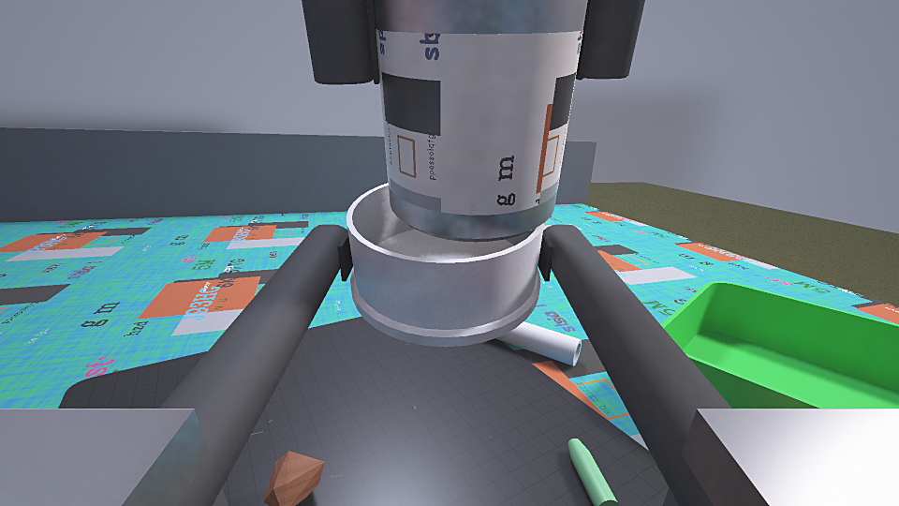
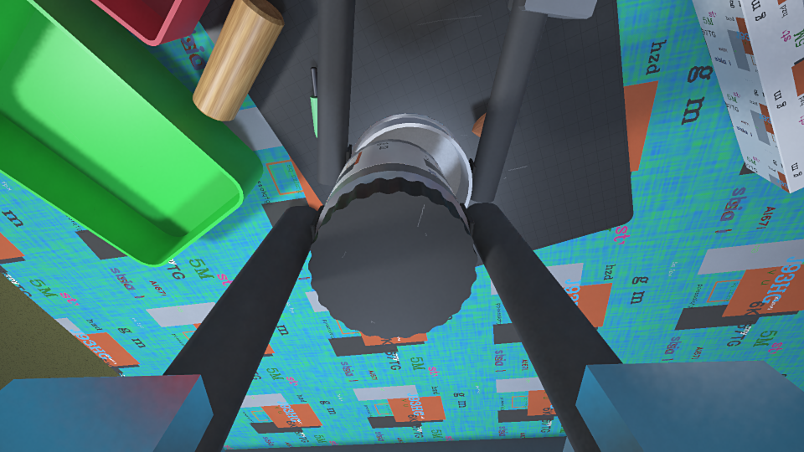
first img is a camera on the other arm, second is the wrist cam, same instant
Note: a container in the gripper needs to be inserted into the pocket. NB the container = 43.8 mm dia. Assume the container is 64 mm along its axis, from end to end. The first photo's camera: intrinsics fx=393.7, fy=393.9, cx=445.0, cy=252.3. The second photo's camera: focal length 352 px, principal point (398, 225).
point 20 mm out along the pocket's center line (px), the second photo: (412, 204)
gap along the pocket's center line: 0.1 mm
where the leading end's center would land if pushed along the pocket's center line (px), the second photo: (392, 191)
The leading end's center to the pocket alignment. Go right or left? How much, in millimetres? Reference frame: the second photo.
right, 7.4 mm
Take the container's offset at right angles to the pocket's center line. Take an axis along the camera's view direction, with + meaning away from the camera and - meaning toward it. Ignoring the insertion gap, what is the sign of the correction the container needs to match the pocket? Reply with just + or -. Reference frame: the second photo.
-
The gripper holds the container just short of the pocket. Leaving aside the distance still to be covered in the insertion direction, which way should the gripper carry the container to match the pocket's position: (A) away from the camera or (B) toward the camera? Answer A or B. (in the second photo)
B
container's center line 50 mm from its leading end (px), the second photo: (393, 245)
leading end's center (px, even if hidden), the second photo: (392, 191)
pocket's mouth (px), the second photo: (409, 188)
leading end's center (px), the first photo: (471, 205)
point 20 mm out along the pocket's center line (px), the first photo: (445, 134)
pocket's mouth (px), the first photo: (445, 209)
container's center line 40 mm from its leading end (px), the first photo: (477, 38)
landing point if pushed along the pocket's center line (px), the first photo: (471, 205)
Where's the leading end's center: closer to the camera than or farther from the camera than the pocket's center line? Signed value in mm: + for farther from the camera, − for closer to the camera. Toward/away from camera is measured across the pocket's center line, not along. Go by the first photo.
2.7
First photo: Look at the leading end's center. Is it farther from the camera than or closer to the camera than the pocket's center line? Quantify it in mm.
farther, 2.7 mm
